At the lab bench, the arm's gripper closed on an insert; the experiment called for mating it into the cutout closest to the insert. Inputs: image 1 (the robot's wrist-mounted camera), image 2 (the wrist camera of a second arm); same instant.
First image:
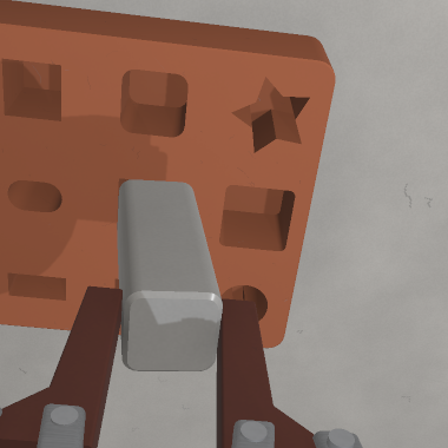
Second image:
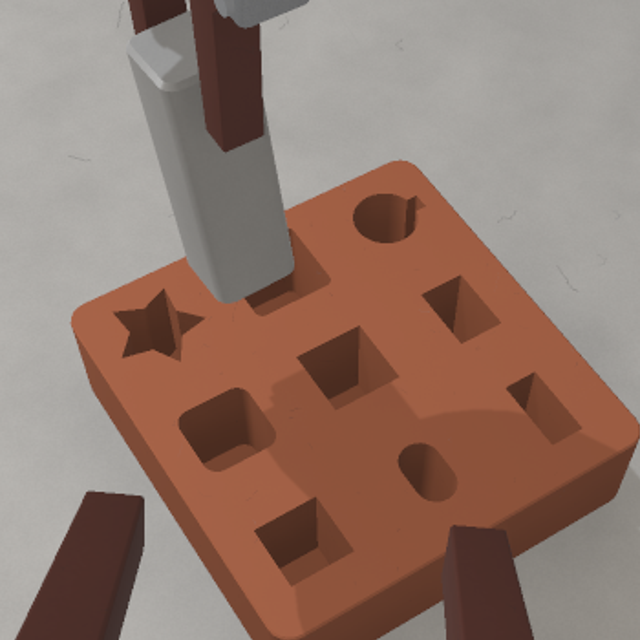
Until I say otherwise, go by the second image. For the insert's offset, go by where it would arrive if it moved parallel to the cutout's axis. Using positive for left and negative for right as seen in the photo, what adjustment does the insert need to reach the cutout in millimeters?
+8.9 mm
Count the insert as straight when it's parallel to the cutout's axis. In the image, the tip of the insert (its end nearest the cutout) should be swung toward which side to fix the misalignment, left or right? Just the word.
left
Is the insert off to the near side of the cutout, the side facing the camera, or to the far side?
far
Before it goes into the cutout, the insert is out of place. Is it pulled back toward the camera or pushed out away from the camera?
Pushed out
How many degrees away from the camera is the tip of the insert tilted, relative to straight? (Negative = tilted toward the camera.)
-6°
